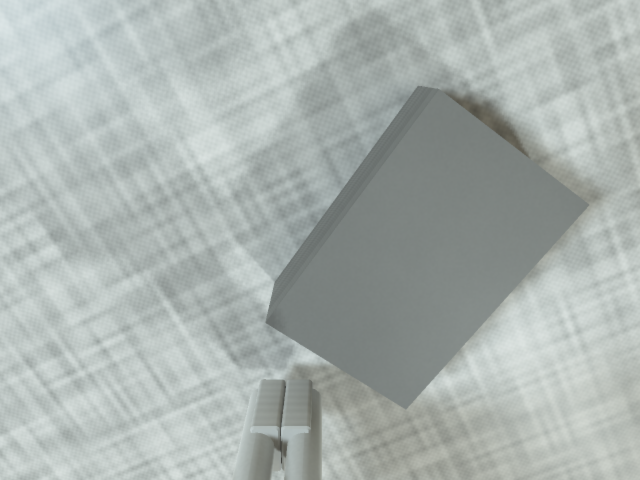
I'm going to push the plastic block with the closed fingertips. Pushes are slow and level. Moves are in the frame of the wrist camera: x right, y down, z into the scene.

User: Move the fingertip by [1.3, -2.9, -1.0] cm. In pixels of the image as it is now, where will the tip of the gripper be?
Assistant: [333, 300]

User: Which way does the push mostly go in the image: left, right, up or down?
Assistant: up

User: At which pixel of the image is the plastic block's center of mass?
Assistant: [411, 248]

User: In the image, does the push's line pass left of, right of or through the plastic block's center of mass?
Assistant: Left of it

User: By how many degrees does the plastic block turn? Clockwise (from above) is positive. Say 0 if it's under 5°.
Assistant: 8

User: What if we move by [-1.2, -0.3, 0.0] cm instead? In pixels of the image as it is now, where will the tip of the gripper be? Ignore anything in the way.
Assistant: [242, 389]

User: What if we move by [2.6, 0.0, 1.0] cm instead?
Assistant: [374, 389]

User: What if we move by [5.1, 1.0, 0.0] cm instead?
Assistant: [470, 435]
